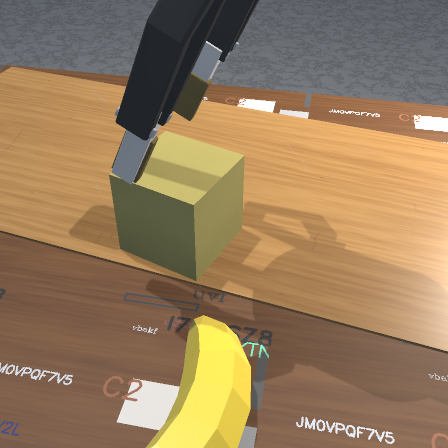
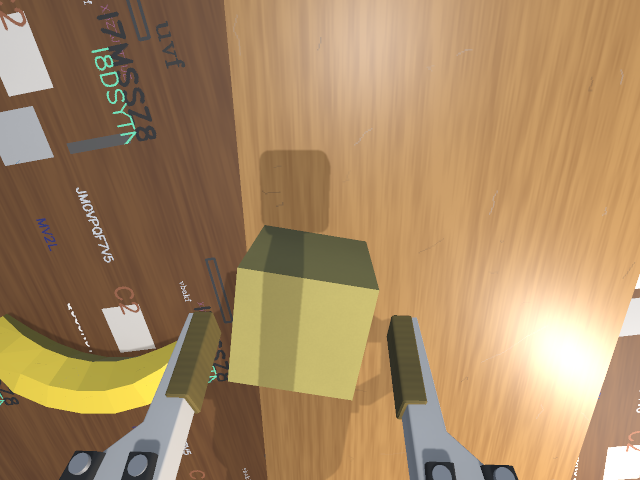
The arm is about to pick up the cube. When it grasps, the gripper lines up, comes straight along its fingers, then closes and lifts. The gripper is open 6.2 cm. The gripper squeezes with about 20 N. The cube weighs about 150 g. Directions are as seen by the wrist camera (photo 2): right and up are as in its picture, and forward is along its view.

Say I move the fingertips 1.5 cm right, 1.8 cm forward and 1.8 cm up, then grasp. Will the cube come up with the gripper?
No.
